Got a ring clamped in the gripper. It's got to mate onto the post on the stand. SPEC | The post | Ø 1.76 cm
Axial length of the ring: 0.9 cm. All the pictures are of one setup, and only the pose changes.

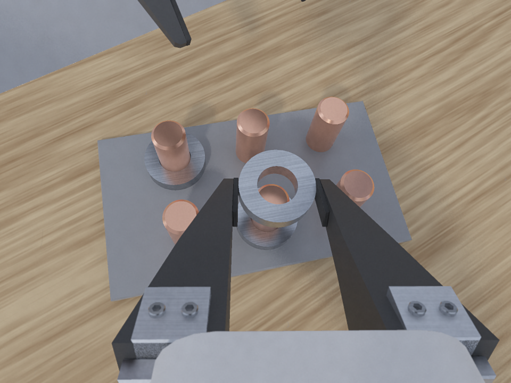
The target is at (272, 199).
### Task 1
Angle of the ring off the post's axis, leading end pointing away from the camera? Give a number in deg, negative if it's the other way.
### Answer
0
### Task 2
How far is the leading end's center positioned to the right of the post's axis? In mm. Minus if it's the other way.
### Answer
0
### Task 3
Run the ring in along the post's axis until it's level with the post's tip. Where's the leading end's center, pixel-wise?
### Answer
(272, 199)

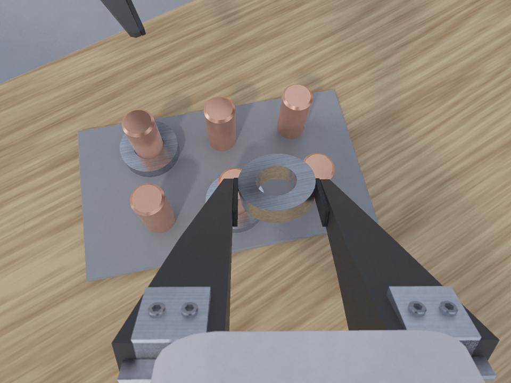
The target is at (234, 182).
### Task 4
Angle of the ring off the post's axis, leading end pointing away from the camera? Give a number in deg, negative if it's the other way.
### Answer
-21
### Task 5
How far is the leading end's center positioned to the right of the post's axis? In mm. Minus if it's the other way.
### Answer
21
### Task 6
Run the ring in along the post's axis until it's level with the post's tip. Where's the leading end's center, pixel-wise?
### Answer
(273, 205)

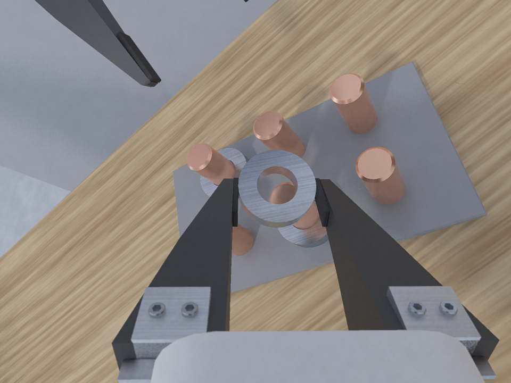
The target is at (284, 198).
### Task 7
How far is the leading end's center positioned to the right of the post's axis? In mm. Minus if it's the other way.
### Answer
0
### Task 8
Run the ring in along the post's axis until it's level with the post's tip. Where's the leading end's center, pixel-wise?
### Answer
(284, 198)
